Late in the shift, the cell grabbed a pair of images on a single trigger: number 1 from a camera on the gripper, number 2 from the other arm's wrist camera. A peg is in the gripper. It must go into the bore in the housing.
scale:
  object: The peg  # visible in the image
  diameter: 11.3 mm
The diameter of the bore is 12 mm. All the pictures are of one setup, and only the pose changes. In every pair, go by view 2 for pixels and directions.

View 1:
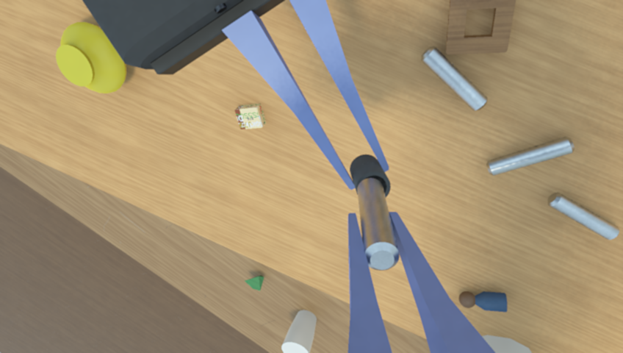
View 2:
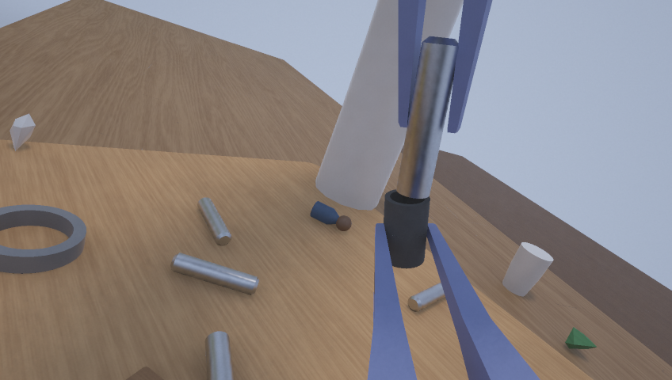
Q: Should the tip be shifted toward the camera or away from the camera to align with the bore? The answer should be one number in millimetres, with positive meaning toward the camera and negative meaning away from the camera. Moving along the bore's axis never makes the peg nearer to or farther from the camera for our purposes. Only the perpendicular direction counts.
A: -0.8
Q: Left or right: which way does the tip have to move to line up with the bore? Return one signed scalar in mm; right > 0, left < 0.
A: -1.5
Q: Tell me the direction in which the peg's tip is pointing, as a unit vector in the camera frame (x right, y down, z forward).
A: [-0.10, 0.92, 0.37]

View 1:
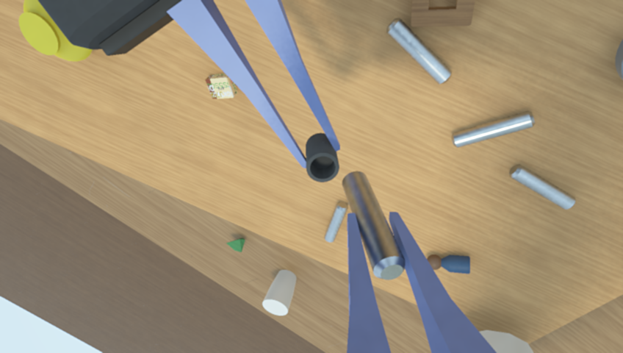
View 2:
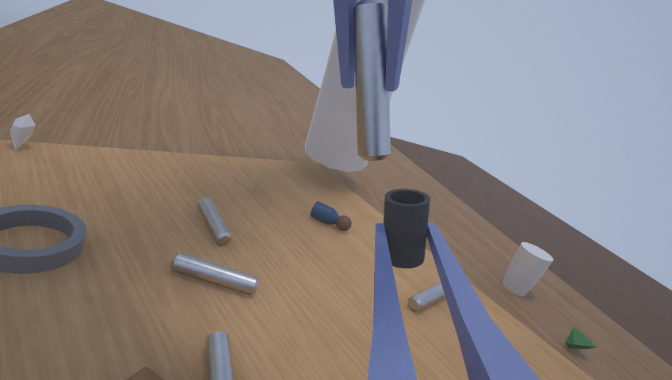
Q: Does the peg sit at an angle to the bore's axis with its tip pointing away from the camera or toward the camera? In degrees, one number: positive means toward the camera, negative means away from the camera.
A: 10
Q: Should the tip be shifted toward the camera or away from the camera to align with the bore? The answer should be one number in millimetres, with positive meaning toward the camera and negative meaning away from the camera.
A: 4.5
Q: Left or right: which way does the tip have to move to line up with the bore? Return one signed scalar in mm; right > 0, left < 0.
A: 12.1
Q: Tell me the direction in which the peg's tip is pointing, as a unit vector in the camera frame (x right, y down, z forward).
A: [0.04, 0.98, 0.20]

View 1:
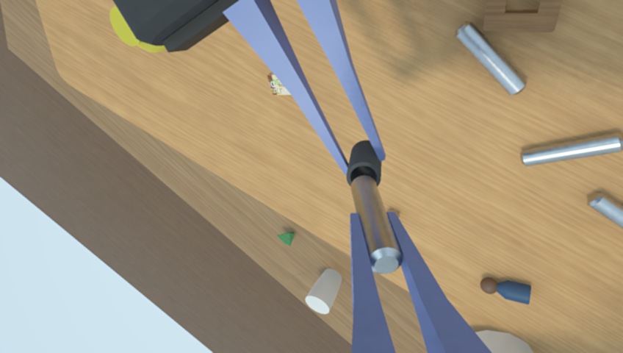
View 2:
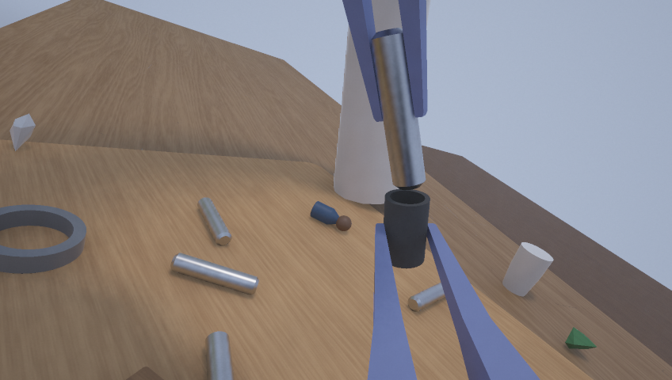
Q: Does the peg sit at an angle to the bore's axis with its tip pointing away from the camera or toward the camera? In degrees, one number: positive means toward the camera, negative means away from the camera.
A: 3
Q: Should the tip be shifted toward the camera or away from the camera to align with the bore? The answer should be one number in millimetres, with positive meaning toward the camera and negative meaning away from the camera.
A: 1.7
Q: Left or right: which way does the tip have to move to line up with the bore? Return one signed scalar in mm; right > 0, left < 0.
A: -0.5
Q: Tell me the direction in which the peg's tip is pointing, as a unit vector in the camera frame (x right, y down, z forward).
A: [0.18, 0.94, 0.28]

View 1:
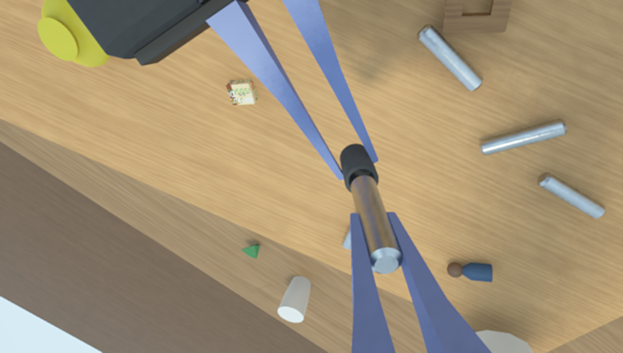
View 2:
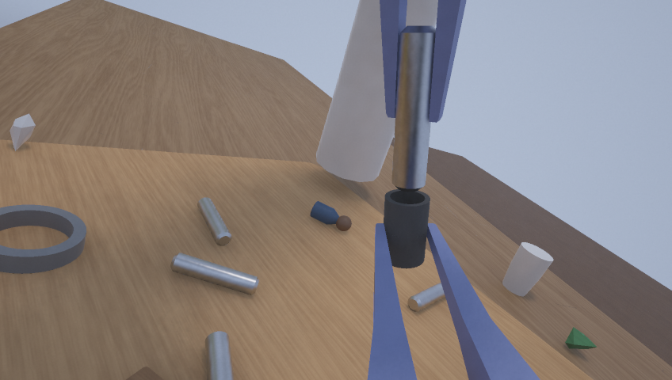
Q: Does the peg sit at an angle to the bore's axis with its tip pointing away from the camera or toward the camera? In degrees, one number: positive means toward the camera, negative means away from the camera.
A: 0
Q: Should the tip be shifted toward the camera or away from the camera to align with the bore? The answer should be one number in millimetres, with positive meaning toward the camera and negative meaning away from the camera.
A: 0.0
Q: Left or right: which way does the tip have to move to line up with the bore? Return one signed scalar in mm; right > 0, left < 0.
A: 0.0
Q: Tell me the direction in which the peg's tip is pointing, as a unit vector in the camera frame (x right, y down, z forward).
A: [0.00, 0.93, 0.38]

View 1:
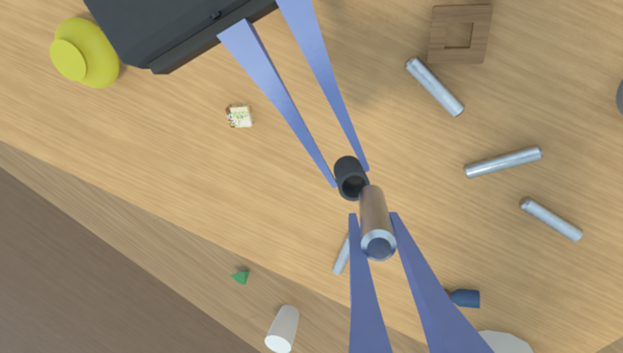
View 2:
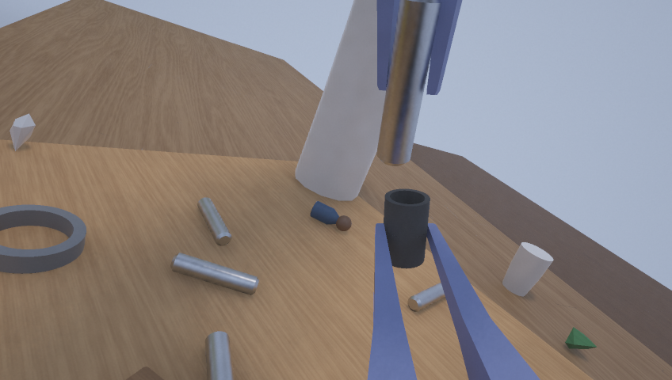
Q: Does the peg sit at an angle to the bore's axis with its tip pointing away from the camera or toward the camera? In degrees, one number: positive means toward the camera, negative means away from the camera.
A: -9
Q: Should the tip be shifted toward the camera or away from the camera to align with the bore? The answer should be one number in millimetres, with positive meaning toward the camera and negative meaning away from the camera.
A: 0.6
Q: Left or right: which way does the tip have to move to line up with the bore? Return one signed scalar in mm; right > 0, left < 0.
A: 5.8
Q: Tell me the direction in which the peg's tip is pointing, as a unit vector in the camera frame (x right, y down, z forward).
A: [-0.08, 0.85, 0.52]

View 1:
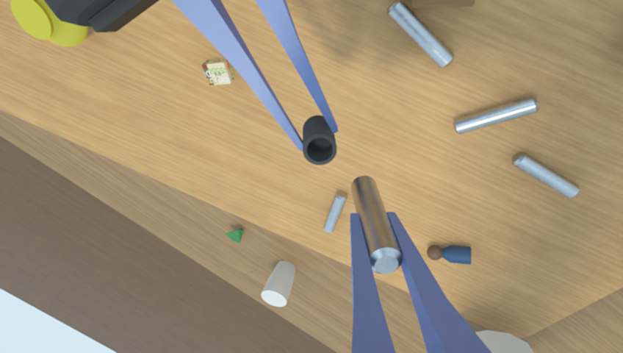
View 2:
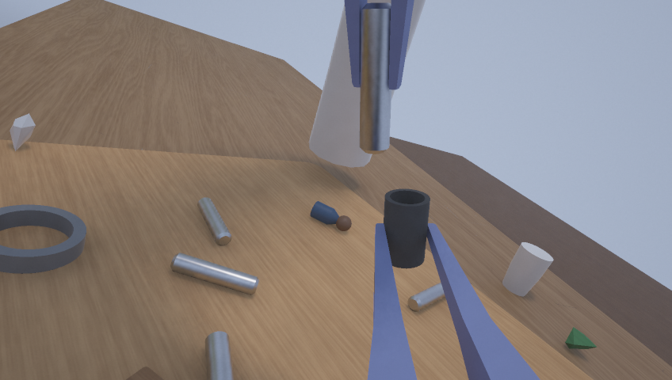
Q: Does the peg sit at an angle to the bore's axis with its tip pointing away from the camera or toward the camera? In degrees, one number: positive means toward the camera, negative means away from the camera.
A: -1
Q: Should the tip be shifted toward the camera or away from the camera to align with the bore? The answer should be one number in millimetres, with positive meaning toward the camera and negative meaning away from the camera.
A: 18.3
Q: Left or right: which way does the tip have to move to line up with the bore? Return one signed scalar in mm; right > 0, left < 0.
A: 12.9
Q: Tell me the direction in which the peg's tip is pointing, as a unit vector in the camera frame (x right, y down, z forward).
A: [0.01, 0.92, 0.38]
